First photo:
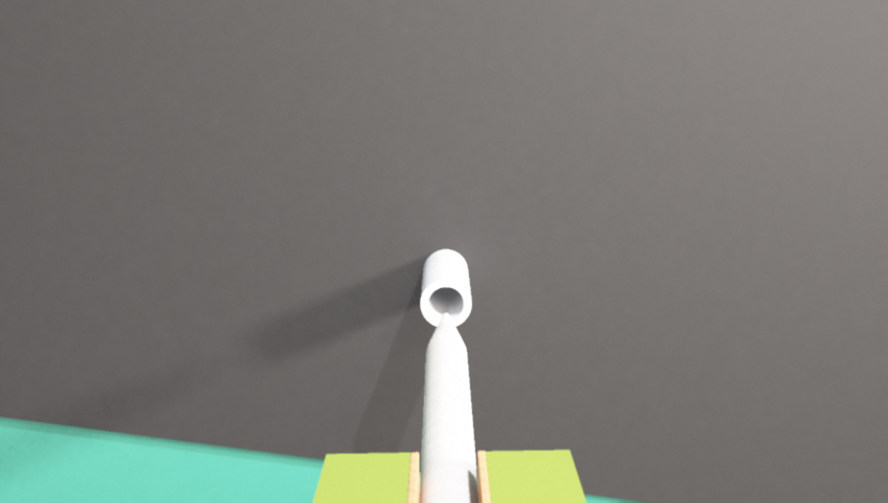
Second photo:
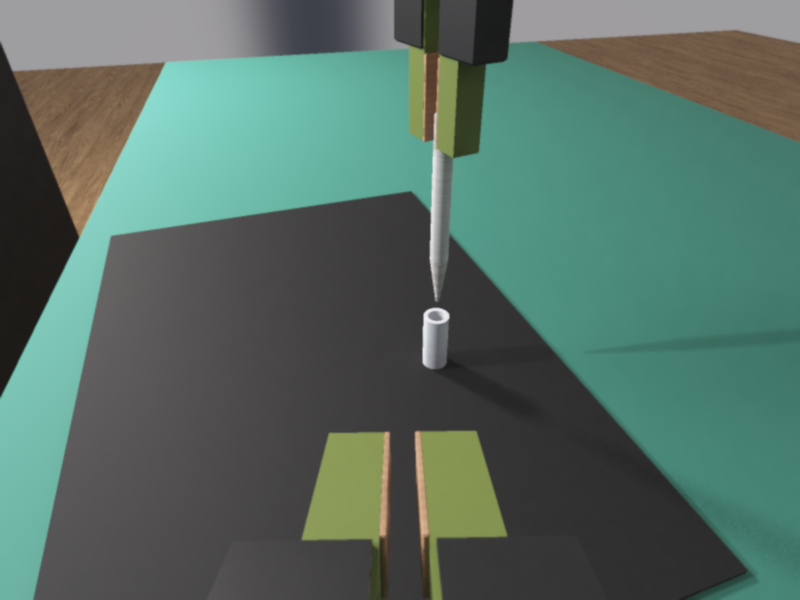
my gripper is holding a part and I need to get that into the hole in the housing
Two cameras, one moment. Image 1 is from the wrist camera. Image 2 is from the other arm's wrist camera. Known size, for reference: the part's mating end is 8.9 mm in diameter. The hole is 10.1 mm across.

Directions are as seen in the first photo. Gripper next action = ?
It's lined up and straight, so slide it straight in.
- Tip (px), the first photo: (445, 316)
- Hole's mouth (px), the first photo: (446, 303)
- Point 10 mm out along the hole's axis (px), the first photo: (446, 315)
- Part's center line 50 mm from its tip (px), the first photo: (447, 396)
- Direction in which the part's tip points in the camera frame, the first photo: [0.00, -0.24, 0.97]
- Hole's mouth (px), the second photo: (436, 315)
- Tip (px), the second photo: (437, 300)
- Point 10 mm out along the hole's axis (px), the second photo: (437, 301)
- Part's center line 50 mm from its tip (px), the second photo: (440, 217)
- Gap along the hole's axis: 10 mm
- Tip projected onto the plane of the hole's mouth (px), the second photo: (436, 315)
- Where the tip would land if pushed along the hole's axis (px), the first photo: (445, 304)

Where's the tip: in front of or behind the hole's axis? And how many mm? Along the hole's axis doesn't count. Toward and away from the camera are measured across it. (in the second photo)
0 mm
